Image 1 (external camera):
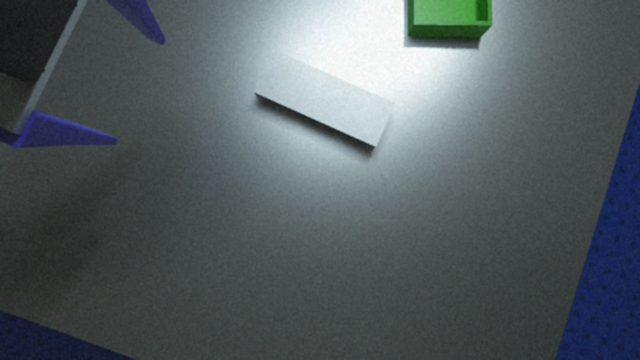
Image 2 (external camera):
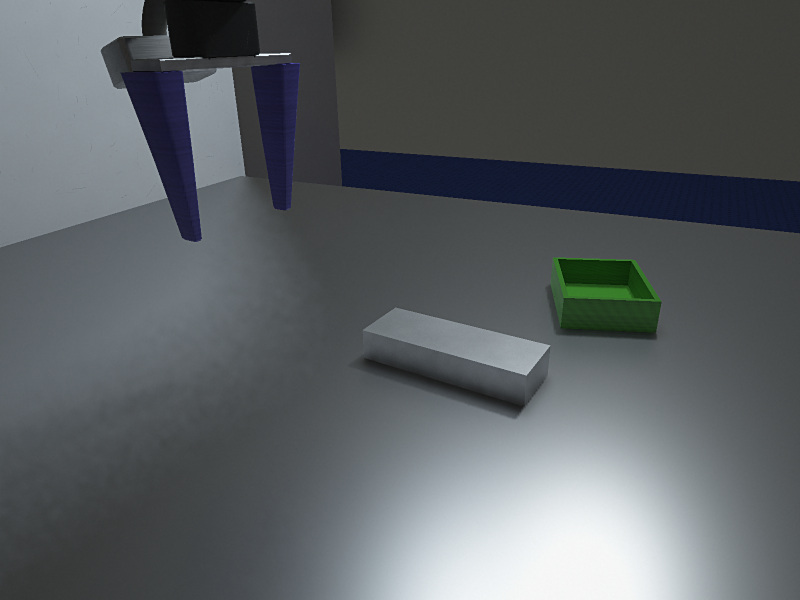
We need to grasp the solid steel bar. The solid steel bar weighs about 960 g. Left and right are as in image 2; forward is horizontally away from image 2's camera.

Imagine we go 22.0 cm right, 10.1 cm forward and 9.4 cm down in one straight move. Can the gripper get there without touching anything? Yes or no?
No
